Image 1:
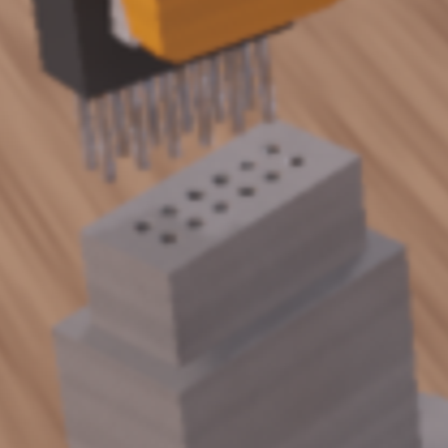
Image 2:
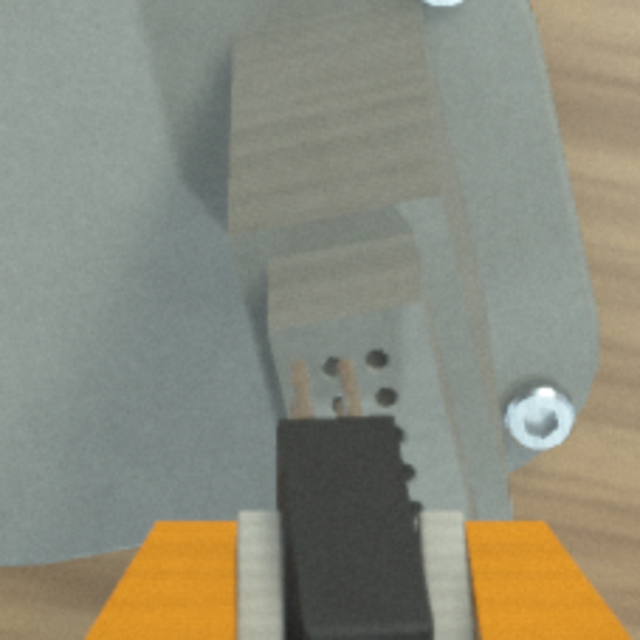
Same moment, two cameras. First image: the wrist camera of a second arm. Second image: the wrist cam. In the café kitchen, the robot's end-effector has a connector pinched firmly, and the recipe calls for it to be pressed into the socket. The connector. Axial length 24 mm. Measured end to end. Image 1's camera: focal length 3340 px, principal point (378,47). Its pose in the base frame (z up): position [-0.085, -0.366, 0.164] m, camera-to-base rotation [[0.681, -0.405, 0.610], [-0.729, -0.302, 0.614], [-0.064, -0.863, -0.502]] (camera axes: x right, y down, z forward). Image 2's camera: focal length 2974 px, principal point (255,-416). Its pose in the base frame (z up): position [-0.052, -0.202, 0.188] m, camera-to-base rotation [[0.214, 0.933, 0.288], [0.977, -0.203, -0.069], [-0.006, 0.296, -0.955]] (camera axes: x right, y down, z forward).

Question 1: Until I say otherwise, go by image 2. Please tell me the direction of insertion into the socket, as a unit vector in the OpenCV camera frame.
[0.01, -0.30, 0.96]
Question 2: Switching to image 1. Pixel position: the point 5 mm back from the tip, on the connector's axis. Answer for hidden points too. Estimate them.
(173,78)
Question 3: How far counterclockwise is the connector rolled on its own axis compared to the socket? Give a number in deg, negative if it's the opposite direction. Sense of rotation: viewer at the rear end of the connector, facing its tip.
-12
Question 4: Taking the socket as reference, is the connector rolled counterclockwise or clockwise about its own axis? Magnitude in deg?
Clockwise, 12°
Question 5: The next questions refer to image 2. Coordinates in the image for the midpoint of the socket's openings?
(377,459)
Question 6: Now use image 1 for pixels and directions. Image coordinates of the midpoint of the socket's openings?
(221,192)
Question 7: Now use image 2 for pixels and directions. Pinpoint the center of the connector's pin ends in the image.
(321,466)
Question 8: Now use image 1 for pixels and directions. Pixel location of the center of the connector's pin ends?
(181,143)
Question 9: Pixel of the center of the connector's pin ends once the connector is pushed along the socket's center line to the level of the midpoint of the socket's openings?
(191,236)
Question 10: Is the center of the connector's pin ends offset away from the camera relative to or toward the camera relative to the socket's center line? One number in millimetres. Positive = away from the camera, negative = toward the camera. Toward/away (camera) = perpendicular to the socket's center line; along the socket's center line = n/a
-5.2
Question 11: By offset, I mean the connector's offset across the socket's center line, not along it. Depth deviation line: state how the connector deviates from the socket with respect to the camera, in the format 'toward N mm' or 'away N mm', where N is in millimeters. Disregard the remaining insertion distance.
toward 5.2 mm
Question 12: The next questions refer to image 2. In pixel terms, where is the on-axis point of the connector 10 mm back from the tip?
(338,582)
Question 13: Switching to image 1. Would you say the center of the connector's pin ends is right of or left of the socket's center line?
Left
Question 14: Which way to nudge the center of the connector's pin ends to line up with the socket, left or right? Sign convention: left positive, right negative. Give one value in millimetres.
-2.4
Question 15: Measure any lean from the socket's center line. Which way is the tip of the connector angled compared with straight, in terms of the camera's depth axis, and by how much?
Toward the camera, 5°
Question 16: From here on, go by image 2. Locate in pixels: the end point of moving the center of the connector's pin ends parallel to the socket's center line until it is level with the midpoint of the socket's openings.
(319,389)
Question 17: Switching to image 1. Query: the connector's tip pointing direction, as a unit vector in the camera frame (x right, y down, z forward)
[0.09, 0.90, 0.43]
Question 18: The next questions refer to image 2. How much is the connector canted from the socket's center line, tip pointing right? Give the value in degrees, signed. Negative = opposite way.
-4
